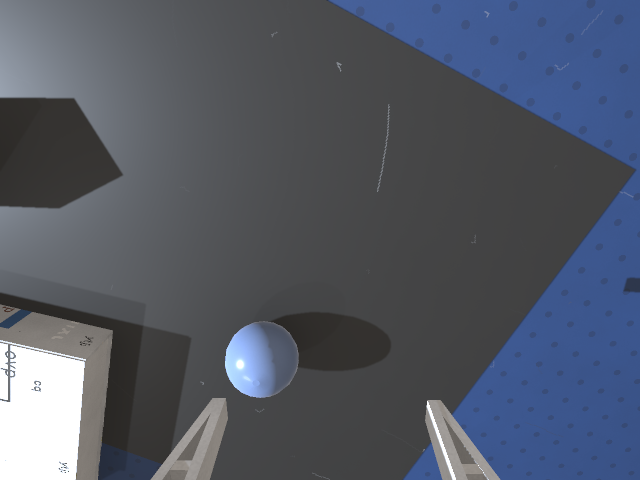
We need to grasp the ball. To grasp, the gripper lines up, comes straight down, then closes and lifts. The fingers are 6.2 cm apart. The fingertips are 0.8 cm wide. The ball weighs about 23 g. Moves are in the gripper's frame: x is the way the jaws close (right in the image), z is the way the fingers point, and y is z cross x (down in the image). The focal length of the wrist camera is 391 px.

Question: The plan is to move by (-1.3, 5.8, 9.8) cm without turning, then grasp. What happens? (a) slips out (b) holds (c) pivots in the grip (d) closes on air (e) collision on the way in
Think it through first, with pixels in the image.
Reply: Open fingertips: (252, 365) and (355, 366)
Their height above the table: 1.6 cm
Way in: a finger hits the ball at (243, 387).
Answer: e
